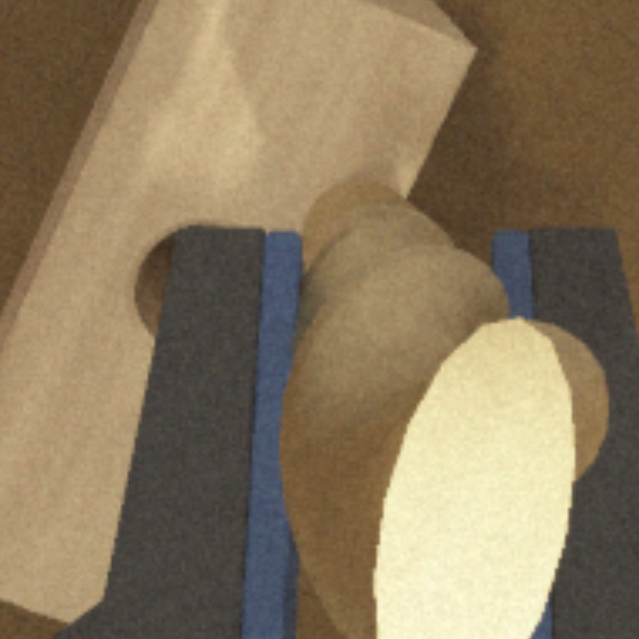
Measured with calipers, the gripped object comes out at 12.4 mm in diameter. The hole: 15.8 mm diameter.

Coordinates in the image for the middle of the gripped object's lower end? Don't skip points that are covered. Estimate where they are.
(359, 238)

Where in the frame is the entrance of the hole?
(206, 294)

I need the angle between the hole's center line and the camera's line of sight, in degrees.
19.6 deg

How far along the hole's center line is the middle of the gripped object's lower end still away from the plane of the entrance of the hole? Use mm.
9.5 mm

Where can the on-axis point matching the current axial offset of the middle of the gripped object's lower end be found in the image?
(208, 325)

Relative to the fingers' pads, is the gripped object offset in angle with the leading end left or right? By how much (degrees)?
Left, 2.8 deg

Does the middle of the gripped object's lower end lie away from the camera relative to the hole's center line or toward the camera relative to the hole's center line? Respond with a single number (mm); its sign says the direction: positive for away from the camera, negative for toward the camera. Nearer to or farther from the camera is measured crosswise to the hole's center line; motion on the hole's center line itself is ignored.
-6.1

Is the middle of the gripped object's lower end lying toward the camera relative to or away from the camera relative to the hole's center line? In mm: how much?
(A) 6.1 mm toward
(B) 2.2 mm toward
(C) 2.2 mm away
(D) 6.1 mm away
A

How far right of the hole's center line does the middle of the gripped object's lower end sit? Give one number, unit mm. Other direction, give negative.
17.4

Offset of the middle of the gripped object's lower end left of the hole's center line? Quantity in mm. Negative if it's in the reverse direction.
-17.4

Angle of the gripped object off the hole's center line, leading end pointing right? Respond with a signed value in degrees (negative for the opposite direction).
2.0

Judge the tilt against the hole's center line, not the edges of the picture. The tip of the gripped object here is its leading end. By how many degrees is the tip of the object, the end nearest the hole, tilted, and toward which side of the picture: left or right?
2.0° to the right

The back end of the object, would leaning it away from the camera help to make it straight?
Yes

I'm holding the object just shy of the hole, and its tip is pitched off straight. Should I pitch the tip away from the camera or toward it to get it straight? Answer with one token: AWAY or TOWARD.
TOWARD
